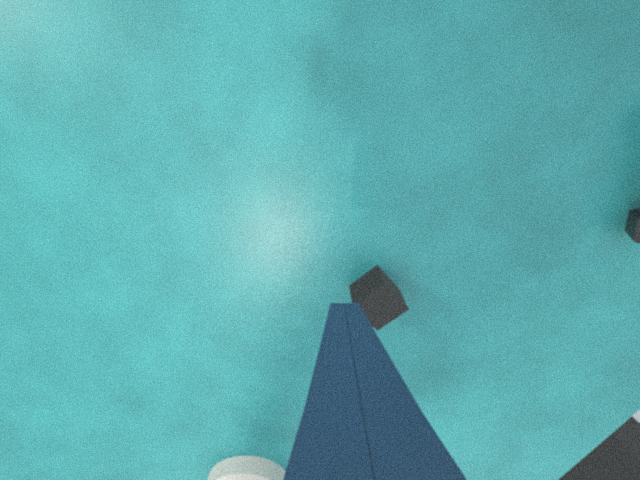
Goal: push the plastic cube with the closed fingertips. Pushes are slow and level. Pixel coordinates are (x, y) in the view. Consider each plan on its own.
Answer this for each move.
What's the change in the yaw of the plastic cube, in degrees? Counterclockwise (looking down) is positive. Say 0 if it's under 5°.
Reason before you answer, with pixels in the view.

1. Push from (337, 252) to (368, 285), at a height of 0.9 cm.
Center of mass: (377, 296)
The line of the push goes through the center of mass.
That leaves almost no lever to turn it.
Answer: 0

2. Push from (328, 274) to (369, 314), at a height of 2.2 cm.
Center of mass: (377, 296)
Looking along the push, its line passes 1.2 cm right of the center of mass.
Pushing on the right turns it counterclockwise.
Answer: 55

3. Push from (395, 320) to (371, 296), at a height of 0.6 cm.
Center of mass: (377, 296)
Looking along the push, its line passes 0.5 cm left of the center of mass.
Pushing on the left turns it clockwise.
Answer: -41

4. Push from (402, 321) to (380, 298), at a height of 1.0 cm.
Center of mass: (377, 296)
The line of the push goes through the center of mass.
That leaves almost no lever to turn it.
Answer: 0
